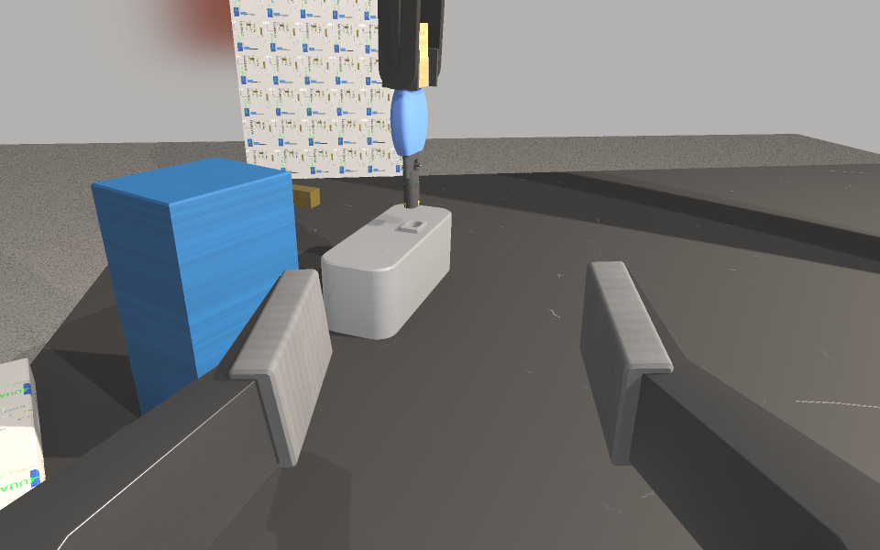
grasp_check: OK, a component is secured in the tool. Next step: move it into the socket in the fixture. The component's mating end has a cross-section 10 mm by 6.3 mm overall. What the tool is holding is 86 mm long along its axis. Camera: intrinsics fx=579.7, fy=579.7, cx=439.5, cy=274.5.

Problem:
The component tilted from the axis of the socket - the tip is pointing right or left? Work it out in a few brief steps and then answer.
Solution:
Tip at (411, 206)
50 mm back along its center line: (409, 104)
If it were straight, that would be at (412, 105)
The difference has a component of 3.5 px left
At about 2.1 px/mm, that's 3.5 / 2.1 = 1.7 mm
Its tail end leans asin(1.7 / 50) = 2° that way, so its tip points right
Final answer: Right

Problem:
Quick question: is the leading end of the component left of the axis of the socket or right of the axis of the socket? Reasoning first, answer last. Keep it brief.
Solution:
Tip at (411, 206), socket at (413, 224)
Gap along the axis ≈ 8.8 mm
Pushed straight in, it lands at (411, 222)
Its miss has a component of 2.0 px left
Scale that way ≈ 1.94 px/mm
Offset = 2.0 / 1.94 = 1.0 mm
Final answer: Left

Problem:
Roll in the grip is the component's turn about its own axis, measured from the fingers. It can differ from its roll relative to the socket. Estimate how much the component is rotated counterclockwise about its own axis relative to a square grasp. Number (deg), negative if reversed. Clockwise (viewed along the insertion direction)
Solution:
0

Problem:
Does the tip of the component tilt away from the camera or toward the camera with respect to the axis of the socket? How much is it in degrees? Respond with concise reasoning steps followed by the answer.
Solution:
If it were straight, the component would be seen about 73° from end-on
It's seen about 74° from end-on
Its tail end leans 74 - 73 = 1° away from the camera, so its tip points toward the camera
Final answer: Toward, 1 deg

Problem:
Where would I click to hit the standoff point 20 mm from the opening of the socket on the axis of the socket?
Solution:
(414, 186)

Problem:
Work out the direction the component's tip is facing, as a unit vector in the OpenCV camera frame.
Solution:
[0.01, 0.92, 0.39]
